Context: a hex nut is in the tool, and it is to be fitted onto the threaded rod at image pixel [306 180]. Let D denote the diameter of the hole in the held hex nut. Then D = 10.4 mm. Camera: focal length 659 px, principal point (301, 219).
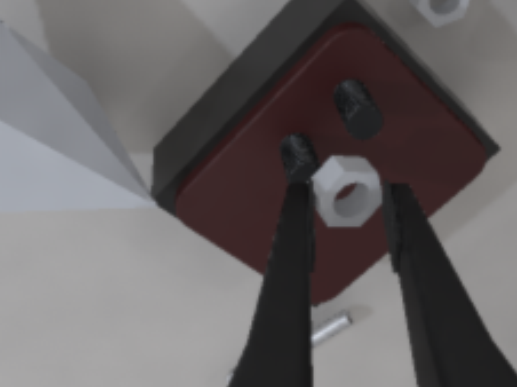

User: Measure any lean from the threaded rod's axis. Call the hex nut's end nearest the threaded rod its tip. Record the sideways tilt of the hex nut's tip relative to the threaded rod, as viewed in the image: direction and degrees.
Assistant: Left, 10°

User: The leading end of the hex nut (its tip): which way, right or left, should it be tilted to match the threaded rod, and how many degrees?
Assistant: Right, 10°

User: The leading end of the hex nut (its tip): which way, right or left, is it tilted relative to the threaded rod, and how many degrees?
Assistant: Left, 10°

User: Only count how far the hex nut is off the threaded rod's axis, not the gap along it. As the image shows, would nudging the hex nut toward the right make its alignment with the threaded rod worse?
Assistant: Yes

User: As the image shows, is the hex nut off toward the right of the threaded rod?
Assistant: Yes
